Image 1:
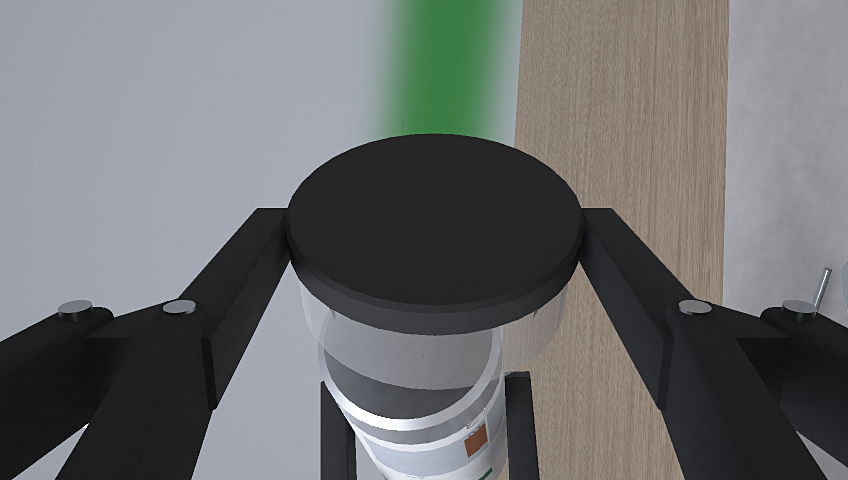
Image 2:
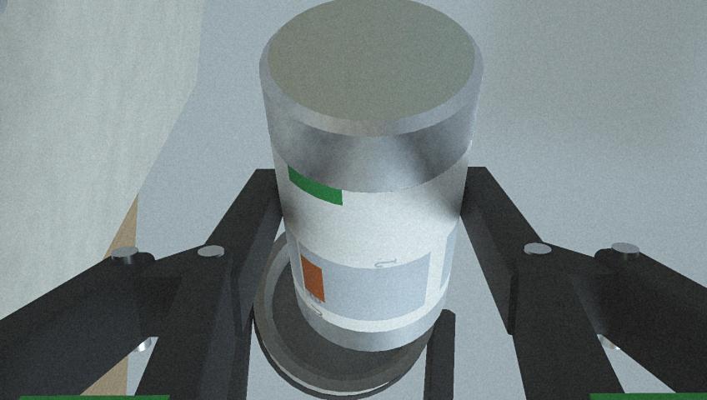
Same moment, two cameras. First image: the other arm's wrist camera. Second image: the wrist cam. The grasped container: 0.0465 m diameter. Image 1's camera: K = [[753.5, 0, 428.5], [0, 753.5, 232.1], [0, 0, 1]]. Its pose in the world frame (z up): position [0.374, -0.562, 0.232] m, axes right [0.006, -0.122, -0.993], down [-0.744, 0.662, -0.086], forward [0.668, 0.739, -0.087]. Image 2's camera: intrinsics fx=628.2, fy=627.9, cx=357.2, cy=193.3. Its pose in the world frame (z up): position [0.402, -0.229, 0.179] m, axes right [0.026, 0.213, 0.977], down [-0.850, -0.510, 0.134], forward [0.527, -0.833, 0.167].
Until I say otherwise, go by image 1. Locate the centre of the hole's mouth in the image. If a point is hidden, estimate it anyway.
[434, 288]
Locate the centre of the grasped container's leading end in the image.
[407, 336]
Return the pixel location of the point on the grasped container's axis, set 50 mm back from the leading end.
[429, 404]
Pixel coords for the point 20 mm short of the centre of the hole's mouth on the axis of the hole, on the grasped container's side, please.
[433, 347]
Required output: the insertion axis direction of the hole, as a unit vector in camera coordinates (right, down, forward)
[0.00, -0.79, -0.61]
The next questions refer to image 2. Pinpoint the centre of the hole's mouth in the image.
[346, 295]
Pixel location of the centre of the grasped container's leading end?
[371, 286]
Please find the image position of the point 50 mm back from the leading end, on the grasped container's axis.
[370, 176]
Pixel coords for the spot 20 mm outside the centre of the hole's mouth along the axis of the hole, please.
[350, 282]
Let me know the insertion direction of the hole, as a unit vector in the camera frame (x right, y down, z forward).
[-0.08, 0.36, 0.93]
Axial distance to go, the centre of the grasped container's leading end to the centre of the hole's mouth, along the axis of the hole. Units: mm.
16.1 mm
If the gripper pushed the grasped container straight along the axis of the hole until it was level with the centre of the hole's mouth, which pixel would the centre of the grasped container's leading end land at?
[366, 296]
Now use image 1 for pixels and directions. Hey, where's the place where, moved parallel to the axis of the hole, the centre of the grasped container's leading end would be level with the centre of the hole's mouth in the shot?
[406, 288]
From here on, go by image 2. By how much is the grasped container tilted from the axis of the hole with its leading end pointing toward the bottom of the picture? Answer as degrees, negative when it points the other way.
20
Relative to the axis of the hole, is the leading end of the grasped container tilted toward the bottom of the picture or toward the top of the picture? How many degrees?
down, 20 deg
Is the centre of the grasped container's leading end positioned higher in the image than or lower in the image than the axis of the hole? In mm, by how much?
lower, 0.2 mm
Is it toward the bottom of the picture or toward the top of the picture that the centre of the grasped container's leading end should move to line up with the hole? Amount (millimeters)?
up, 0.2 mm
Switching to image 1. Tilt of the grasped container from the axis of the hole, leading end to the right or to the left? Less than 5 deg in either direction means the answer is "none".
left
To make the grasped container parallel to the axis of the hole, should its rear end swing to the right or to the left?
left
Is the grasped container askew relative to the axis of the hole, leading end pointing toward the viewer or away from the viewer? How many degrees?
toward, 20 deg
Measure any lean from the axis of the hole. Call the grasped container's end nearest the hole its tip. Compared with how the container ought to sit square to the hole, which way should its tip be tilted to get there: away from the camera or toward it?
Away from the camera
